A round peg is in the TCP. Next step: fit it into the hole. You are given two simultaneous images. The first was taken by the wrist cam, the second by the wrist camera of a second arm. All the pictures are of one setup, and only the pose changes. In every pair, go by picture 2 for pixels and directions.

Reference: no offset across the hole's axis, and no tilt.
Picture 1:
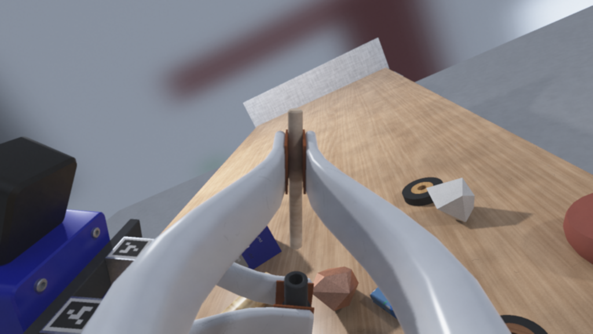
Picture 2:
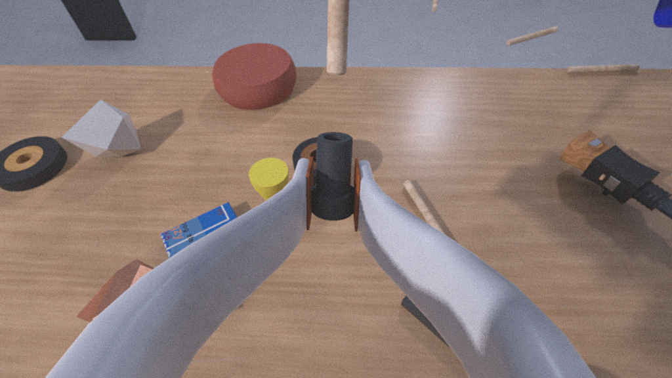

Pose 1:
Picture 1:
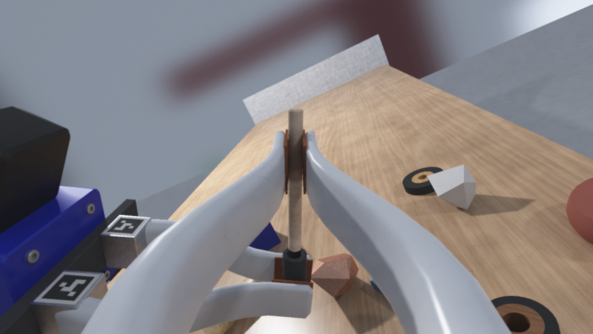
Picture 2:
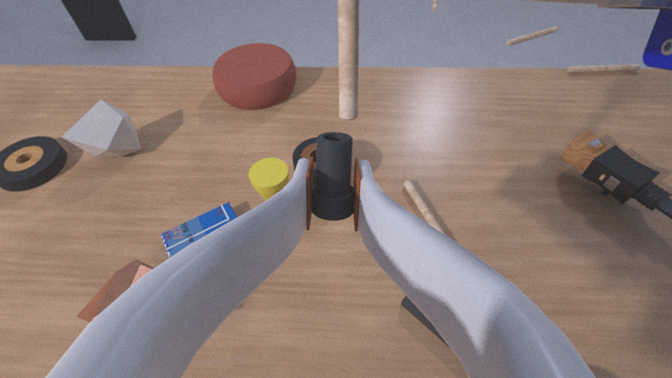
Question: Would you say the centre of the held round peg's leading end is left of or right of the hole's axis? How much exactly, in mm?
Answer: 4 mm right
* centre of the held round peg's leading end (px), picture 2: (348, 118)
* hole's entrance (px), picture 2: (334, 136)
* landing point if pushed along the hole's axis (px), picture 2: (347, 137)
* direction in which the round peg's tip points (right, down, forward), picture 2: [0.01, 0.90, 0.44]

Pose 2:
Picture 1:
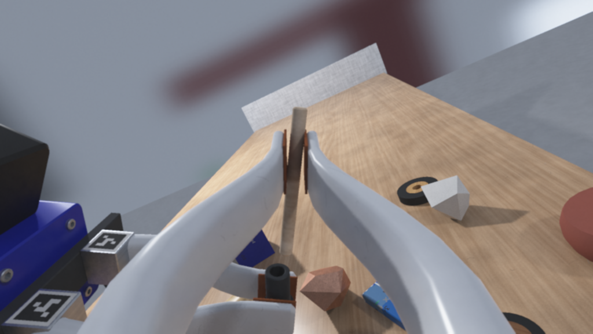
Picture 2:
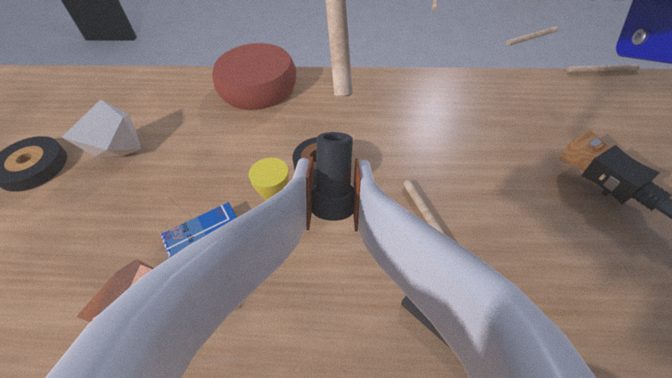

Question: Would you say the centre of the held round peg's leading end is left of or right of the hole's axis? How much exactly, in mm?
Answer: 2 mm right
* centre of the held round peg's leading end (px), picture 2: (343, 96)
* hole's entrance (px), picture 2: (334, 136)
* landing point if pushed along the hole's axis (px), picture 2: (342, 133)
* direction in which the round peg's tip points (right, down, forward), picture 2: [0.09, 0.93, 0.36]

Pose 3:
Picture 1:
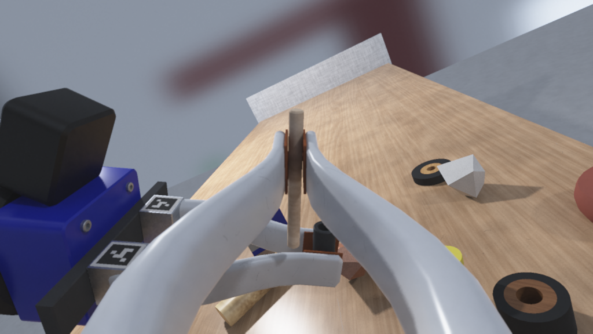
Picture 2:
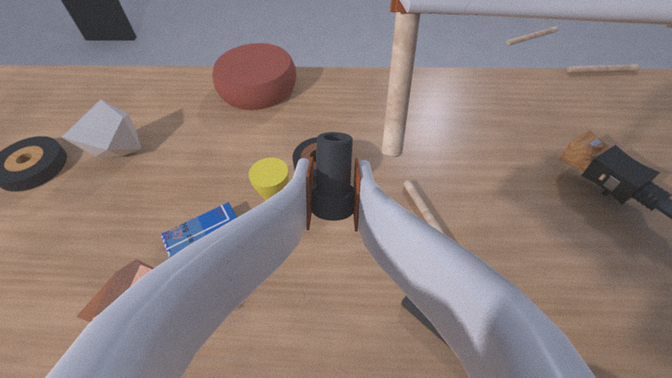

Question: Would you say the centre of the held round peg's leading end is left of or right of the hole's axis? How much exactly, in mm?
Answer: 16 mm right
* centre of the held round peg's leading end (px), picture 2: (391, 154)
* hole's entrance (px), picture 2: (334, 136)
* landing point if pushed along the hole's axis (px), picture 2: (391, 155)
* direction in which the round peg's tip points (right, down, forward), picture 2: [-0.05, 0.91, 0.42]

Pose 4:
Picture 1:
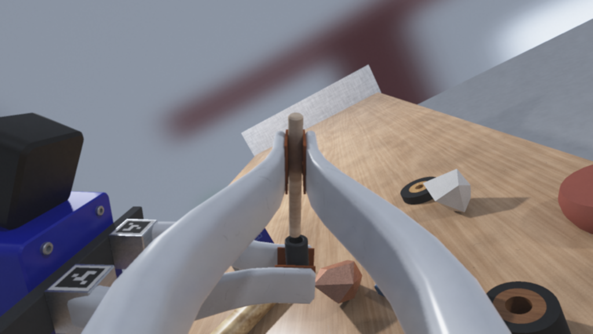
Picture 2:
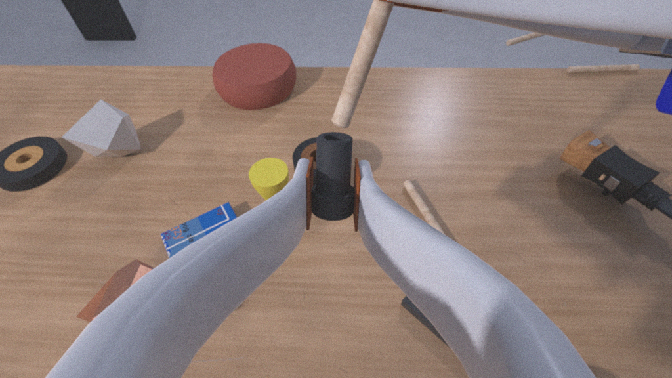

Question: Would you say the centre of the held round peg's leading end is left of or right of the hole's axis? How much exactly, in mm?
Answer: 1 mm right
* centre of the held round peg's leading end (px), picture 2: (339, 125)
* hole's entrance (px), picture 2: (334, 136)
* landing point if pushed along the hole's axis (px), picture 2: (339, 137)
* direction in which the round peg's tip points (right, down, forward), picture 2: [-0.33, 0.87, 0.37]
